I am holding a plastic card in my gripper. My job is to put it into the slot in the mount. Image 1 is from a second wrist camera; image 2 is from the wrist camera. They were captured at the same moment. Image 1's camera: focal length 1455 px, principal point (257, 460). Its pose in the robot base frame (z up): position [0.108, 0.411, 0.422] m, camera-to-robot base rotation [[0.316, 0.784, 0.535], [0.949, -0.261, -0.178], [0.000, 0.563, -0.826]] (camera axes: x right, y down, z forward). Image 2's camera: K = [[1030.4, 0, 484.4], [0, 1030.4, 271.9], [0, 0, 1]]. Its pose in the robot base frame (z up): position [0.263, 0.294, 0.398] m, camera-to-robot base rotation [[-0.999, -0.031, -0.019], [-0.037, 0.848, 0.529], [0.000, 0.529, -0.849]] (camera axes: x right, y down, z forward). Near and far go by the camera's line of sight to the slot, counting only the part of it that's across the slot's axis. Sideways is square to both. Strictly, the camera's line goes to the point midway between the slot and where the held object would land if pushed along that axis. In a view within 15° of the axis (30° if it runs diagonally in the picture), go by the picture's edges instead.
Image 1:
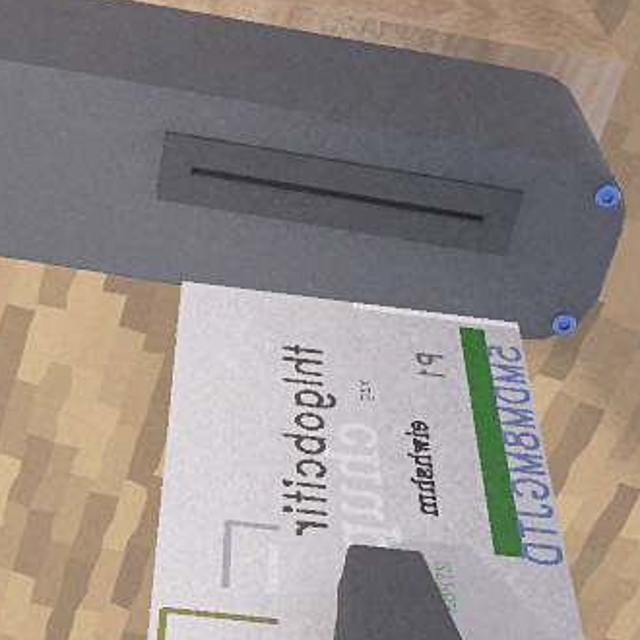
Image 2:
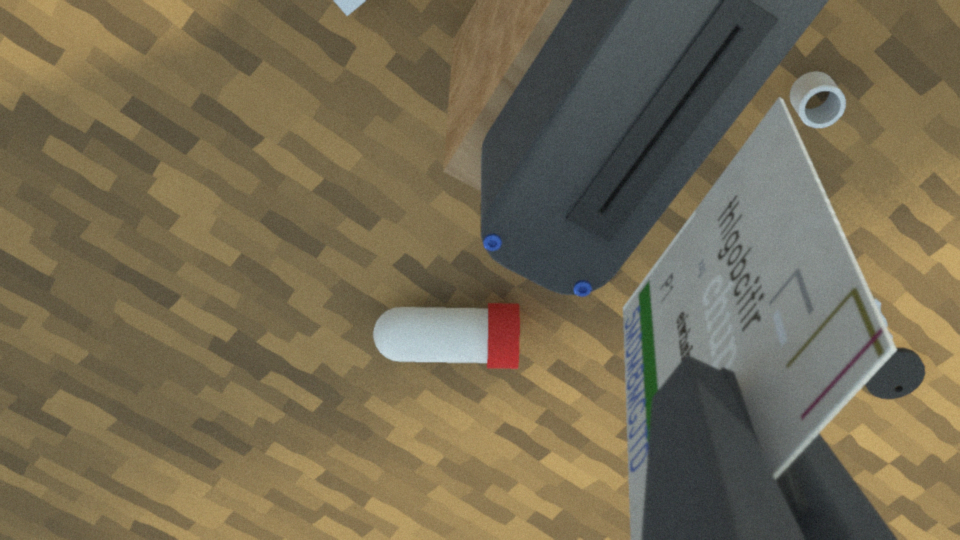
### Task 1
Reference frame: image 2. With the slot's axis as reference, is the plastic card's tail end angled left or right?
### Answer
left
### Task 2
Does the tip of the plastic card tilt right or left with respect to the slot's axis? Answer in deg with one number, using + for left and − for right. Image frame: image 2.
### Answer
-4
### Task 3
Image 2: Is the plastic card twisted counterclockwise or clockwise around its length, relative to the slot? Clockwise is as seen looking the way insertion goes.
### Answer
counterclockwise
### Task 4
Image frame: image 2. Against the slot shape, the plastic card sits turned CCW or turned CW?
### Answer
CCW
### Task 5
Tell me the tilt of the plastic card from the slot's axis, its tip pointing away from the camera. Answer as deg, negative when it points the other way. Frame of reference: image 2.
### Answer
5
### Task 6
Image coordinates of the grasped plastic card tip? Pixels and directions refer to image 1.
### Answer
(351, 304)
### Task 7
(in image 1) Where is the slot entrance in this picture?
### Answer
(339, 196)
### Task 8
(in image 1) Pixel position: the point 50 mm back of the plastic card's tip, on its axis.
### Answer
(364, 518)
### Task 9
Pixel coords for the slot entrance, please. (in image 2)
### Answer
(666, 125)
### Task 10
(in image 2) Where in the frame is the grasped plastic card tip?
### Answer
(698, 209)
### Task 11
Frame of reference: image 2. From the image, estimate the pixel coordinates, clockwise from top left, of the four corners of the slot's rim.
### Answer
(733, 29), (738, 32), (605, 211), (601, 209)
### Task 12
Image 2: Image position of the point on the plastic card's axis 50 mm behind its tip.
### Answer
(723, 345)
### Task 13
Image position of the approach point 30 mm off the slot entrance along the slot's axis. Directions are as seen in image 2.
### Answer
(688, 183)
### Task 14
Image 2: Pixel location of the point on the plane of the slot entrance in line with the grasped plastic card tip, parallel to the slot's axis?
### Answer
(666, 124)
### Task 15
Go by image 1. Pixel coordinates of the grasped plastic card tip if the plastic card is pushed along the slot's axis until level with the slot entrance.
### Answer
(339, 196)
